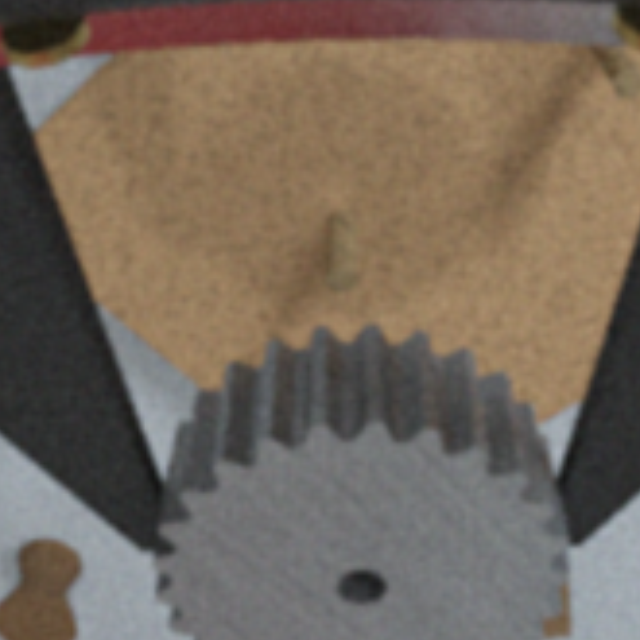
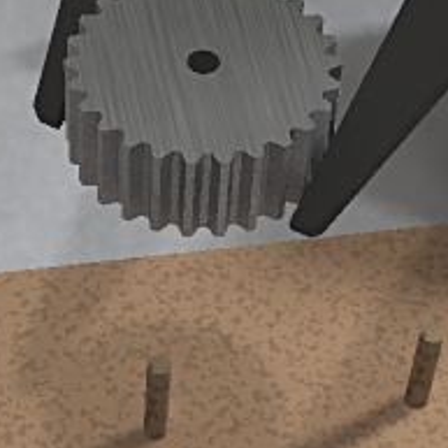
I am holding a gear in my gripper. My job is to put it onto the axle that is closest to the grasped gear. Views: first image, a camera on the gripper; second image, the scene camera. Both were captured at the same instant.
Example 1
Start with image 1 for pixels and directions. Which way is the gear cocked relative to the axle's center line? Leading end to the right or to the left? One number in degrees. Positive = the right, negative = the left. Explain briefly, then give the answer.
Leading end at (360, 482)
10 mm back along its center line: (360, 534)
If it were straight, that would be at (361, 532)
The difference has a component of 0.0 px to the left
At about 7.74 px/mm, that's 0.0 / 7.74 = 0.0 mm
Its back end leans asin(0.0 / 10) = 0° that way
Answer: 0

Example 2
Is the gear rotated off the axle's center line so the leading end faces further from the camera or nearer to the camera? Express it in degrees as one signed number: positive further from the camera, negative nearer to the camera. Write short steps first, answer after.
Leading end at (360, 482)
10 mm back along its center line: (360, 534)
If it were straight, that would be at (361, 532)
The difference has a component of 1.3 px further from the camera
At about 5.68 px/mm, that's 1.3 / 5.68 = 0.2 mm
Its back end leans asin(0.2 / 10) = 1° that way, so its leading end points nearer to the camera
Answer: -1

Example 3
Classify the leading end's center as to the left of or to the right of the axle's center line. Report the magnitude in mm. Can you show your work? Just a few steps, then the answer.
Leading end at (360, 482), axle at (341, 280)
Gap along the axis ≈ 65.3 mm
Pushed straight on, it lands at (355, 251)
Its miss has a component of 14.1 px to the right
Scale that way ≈ 5.55 px/mm
Offset = 14.1 / 5.55 = 2.5 mm
Answer: Right, 2.5 mm

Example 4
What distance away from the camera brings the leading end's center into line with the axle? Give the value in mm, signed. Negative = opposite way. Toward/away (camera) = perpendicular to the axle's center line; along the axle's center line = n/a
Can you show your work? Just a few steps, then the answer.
Image 1: leading end at (360, 482), axle at (341, 280)
Image 2: leading end at (198, 137), axle at (159, 364)
Let g be the gap along the axis, d the offset away from image 1's camera, and s the offset to the right in image 1
s ≈ 2.5 mm
In image 1 it looks 27.4 mm out along the axis: 0.5 g + 0.87 d - 0.01 s = 27.4
In image 2 it looks 44.6 mm out along the axis: 0.63 g - 0.69 d - 0.36 s = 44.6
Solving: g = 65.5 mm, d = -6.1 mm
Answer: 6.1
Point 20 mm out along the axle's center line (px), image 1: (341, 339)
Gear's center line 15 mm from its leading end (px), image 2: (202, 79)
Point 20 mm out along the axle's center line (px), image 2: (163, 305)
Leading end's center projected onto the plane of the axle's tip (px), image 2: (182, 350)
